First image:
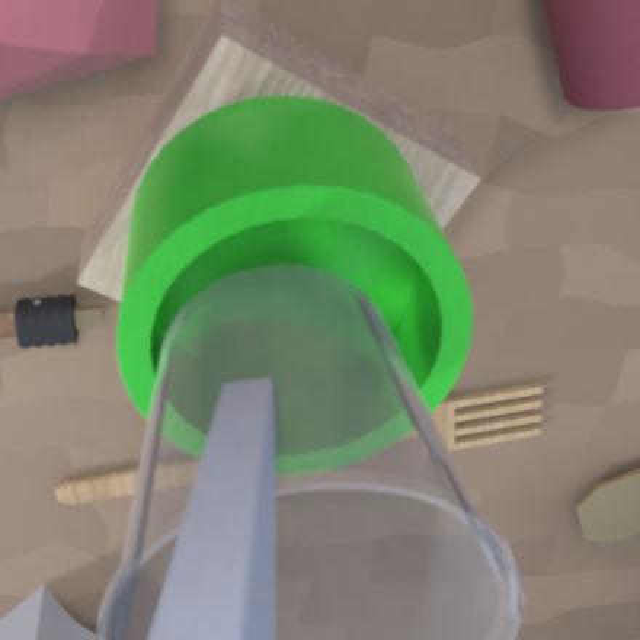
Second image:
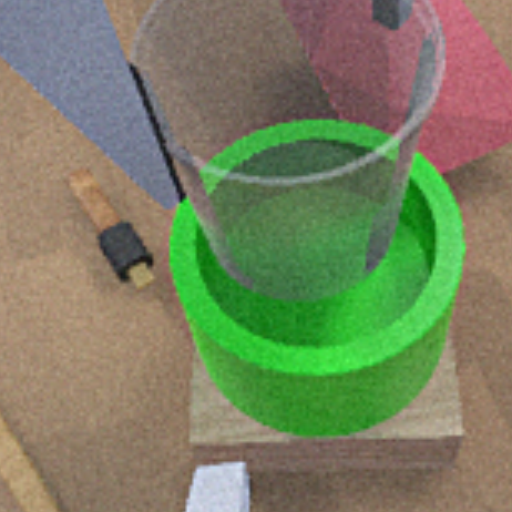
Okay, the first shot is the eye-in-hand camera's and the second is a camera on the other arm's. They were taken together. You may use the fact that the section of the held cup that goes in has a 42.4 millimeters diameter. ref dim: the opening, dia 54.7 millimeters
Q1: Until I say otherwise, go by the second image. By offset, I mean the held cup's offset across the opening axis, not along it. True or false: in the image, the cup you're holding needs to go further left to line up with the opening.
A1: False

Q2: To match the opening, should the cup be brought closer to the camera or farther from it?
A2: Closer

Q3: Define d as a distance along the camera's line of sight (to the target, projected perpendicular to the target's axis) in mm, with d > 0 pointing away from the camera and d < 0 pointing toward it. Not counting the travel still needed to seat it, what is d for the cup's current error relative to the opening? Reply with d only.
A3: 3
